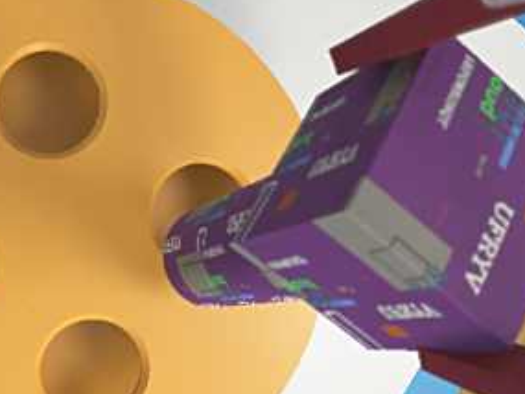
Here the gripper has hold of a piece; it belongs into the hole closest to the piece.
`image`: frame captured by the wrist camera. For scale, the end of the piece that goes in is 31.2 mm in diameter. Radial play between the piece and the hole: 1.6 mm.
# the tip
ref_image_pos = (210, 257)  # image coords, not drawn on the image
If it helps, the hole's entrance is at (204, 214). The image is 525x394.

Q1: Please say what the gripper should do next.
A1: Tilt the piece's rear end 10° toward the bottom of the picture and 2° to the near side, pivoting on its tip. Move the piece 13.0 mm toward the top of the picture. Then push it straight in.
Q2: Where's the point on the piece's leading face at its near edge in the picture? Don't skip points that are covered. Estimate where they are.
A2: (163, 249)
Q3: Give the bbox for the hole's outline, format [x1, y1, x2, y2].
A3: [153, 162, 252, 266]
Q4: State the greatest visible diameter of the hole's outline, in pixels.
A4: 104 px
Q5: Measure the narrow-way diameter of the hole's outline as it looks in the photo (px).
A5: 98 px
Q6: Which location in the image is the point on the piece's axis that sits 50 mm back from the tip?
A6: (280, 238)
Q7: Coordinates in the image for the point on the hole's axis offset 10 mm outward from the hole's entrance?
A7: (212, 215)
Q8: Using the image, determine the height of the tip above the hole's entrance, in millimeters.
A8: 18.3 mm
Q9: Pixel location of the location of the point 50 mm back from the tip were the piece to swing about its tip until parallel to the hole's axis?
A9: (268, 271)
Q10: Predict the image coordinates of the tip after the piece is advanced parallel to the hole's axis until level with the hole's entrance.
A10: (194, 252)
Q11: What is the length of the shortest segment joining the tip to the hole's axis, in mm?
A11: 13.0 mm
